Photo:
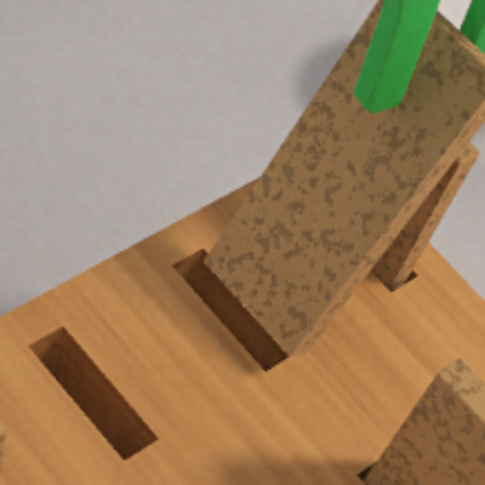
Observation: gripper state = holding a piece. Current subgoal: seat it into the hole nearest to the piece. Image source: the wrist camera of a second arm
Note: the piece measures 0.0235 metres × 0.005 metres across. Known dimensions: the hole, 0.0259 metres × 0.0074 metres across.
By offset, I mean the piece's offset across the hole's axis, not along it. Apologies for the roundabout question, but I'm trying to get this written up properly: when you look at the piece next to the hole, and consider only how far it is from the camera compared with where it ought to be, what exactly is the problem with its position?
It's too close to the camera

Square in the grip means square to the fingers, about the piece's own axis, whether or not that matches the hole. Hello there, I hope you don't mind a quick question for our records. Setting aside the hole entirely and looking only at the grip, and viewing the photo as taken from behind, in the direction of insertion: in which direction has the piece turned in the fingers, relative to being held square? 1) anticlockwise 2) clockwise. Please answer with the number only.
1

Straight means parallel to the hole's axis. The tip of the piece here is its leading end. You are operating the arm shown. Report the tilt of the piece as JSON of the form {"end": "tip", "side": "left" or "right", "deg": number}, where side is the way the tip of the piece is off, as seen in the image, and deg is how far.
{"end": "tip", "side": "left", "deg": 12}

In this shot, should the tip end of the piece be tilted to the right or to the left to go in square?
It should be tilted to the right.

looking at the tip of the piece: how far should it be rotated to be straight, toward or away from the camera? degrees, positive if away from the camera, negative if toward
+27°

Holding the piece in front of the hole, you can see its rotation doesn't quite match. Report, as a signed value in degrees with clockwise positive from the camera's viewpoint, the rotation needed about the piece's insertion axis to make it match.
-4 degrees

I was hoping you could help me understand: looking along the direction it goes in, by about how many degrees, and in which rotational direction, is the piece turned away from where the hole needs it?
4° clockwise

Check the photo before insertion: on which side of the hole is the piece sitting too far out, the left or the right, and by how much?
The right, 3 mm
